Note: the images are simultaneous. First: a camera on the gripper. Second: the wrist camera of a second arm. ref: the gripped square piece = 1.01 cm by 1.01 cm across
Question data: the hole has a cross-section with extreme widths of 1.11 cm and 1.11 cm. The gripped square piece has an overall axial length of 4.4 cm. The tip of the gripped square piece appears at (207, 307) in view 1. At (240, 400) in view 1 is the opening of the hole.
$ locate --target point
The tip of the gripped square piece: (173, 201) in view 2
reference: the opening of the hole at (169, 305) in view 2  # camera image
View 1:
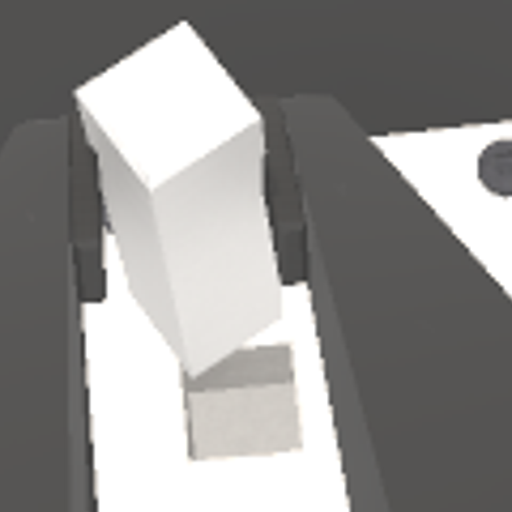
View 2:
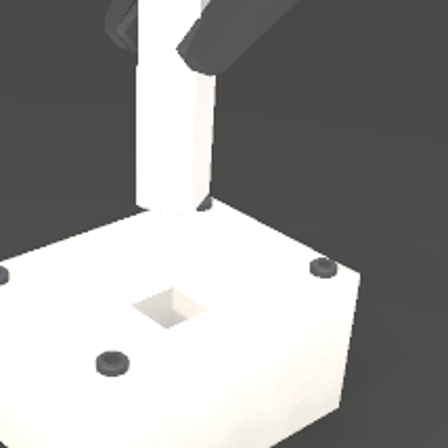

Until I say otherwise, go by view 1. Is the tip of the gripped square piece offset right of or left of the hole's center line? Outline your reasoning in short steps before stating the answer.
Bottom at (207, 307), hole at (240, 400)
Gap along the axis ≈ 23.1 mm
Pushed straight in, it lands at (223, 389)
Its miss has a component of 14.3 px left
Scale that way ≈ 10.14 px/mm
Offset = 14.3 / 10.14 = 1.4 mm
Final answer: Left
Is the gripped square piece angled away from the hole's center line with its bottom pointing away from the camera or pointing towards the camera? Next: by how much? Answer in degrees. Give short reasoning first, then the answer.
Bottom at (207, 307)
30 mm back along its center line: (181, 175)
If it were straight, that would be at (181, 175)
The difference has a component of 0.0 px towards the camera
At about 11.46 px/mm, that's 0.0 / 11.46 = 0.0 mm
Its upper end leans asin(0.0 / 30) = 0° that way
Final answer: 0°
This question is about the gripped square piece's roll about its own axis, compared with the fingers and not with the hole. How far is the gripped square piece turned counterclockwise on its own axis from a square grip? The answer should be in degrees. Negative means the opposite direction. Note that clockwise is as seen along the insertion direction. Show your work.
Across its bottom, its midline runs from (166, 334) to (247, 280)
Square in the fingers, that would run from (158, 312) to (255, 302)
So it's rolled about 29° counterclockwise
Final answer: 29
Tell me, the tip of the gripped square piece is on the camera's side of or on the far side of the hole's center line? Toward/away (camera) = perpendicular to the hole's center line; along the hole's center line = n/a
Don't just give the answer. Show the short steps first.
View 1: bottom at (207, 307), hole at (240, 400)
View 2: bottom at (173, 201), hole at (169, 305)
Let g be the gap along the axis, d the offset away from view 1's camera, and s the offset to the right in view 1
s ≈ -1.4 mm
In view 1 it looks 8.7 mm out along the axis: 0.32 g + 0.95 d + 0.01 s = 8.7
In view 2 it looks 18.6 mm out along the axis: 0.85 g - 0.38 d + 0.37 s = 18.6
Solving: g = 23.1 mm, d = 1.4 mm
Final answer: Far side
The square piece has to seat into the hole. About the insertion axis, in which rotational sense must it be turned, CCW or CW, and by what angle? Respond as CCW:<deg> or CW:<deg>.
CW:29
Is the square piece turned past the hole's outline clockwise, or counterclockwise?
counterclockwise
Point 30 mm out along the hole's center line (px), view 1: (220, 291)
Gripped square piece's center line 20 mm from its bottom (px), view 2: (176, 92)
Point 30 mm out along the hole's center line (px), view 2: (174, 161)
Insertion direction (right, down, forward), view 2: [-0.04, 0.82, 0.58]
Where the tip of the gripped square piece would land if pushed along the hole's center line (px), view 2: (169, 311)
